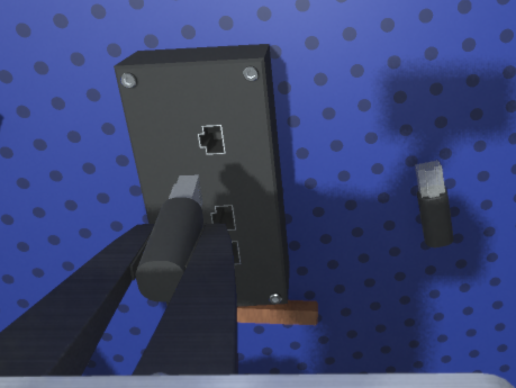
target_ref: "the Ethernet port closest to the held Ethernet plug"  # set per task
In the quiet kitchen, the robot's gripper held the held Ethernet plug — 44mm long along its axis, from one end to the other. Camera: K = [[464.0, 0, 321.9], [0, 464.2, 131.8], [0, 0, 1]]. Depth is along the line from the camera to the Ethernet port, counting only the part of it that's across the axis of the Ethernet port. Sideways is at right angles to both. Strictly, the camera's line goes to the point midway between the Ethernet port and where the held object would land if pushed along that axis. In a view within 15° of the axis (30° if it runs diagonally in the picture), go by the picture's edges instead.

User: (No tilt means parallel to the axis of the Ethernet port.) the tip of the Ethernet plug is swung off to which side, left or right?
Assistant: left
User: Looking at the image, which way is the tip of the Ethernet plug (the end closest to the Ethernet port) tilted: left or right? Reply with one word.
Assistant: left
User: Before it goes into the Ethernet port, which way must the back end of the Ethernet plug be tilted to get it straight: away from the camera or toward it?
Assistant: The back end must be tilted 3° toward the camera.
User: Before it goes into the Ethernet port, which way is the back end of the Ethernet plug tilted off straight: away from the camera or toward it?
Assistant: The back end is tilted 3° away from the camera.
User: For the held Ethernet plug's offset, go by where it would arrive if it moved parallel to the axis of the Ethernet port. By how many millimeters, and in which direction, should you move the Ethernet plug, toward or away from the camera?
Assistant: 4.8 mm toward the camera
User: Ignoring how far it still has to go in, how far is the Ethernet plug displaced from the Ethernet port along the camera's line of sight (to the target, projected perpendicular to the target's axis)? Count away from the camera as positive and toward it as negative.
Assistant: +4.8 mm
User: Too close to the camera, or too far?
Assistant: Too far.
